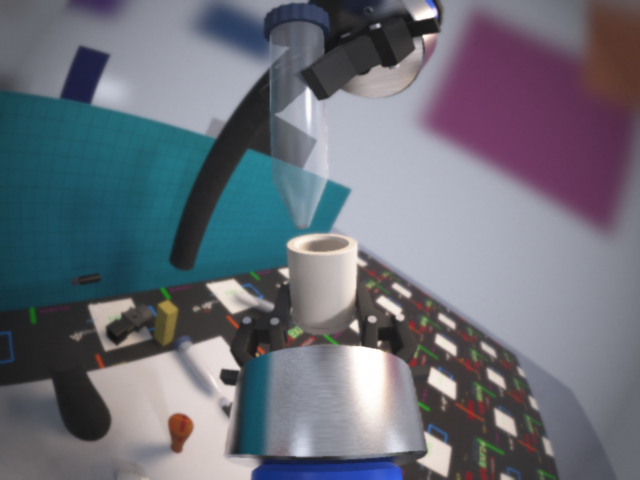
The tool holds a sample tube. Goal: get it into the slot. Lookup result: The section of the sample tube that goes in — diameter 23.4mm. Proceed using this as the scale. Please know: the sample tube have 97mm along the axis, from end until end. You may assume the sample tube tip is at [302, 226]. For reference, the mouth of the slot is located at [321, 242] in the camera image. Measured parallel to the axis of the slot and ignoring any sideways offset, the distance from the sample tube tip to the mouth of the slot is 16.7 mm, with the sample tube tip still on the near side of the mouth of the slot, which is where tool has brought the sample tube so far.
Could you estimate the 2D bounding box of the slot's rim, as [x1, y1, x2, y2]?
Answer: [297, 236, 345, 250]
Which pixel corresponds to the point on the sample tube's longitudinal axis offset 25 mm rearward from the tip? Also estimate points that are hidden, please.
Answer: [299, 169]
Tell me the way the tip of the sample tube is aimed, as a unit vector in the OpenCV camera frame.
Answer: [0.03, 0.96, 0.29]
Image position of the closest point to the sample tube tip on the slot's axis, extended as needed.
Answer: [321, 214]
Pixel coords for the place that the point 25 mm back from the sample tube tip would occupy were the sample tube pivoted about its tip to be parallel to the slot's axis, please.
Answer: [300, 169]
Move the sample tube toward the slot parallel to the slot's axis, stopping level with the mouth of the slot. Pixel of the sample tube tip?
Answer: [303, 261]
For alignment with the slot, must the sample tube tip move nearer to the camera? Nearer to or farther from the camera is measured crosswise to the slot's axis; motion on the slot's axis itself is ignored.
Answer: No
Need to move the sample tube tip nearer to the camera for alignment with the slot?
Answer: No
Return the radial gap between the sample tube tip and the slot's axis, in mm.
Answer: 30.1
